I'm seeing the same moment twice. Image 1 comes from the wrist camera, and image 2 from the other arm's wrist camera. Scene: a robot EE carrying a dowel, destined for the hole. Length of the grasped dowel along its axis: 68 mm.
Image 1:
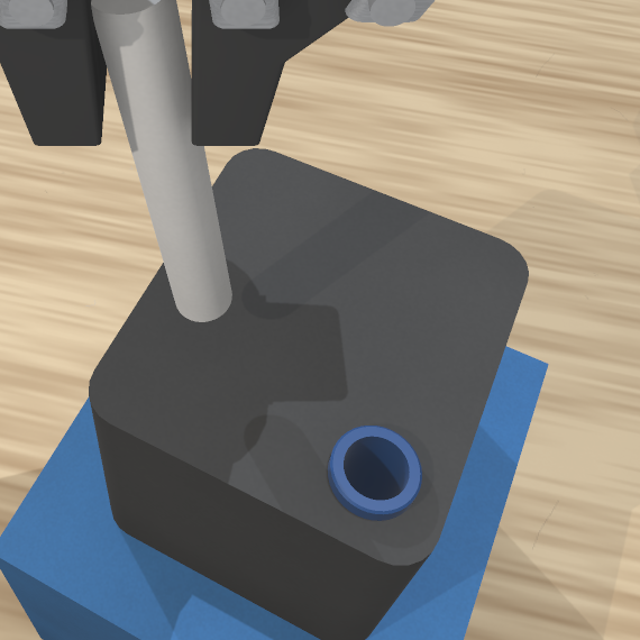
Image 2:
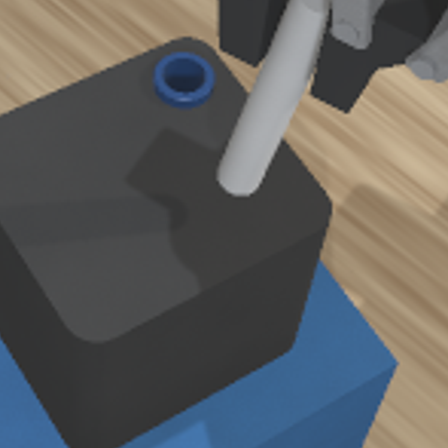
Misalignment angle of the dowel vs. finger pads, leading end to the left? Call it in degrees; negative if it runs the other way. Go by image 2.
8
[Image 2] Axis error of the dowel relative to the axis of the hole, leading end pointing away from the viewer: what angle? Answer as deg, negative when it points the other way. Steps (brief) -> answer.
Leading end at (238, 176)
50 mm back along its center line: (296, 48)
If it were straight, that would be at (265, 30)
The difference has a component of 11.4 px toward the viewer
At about 3.96 px/mm, that's 11.4 / 3.96 = 2.9 mm
Its top leans asin(2.9 / 50) = 3° that way, so its leading end points away from the viewer
Final answer: 3
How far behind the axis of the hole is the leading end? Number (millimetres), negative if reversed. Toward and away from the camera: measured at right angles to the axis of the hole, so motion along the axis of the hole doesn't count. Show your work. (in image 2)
Image 2: leading end at (238, 176), hole at (184, 75)
Image 1: leading end at (203, 296), hole at (376, 467)
Let g be the gap along the axis, d the offset away from image 2's camera, and s the offset to the right in image 2
s ≈ 16.0 mm
In image 2 it looks -20.7 mm out along the axis: 0.62 g + 0.78 d - 0.03 s = -20.7
In image 1 it looks 11.9 mm out along the axis: 0.4 g - 0.55 d - 0.73 s = 11.9
Solving: g = 11.1 mm, d = -34.8 mm
Final answer: -34.8
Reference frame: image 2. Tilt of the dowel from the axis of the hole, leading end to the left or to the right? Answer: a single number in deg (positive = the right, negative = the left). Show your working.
Leading end at (238, 176)
50 mm back along its center line: (296, 48)
If it were straight, that would be at (265, 30)
The difference has a component of 33.1 px to the right
At about 5.16 px/mm, that's 33.1 / 5.16 = 6.4 mm
Its top leans asin(6.4 / 50) = 7° that way, so its leading end points to the left
Final answer: -7
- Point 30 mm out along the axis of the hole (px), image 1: (413, 387)
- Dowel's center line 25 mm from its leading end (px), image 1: (182, 210)
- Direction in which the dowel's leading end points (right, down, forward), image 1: [0.14, 0.60, 0.79]
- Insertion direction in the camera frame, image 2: [-0.12, 0.58, 0.81]
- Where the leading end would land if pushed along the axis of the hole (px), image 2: (233, 203)
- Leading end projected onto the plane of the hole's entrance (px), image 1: (202, 328)
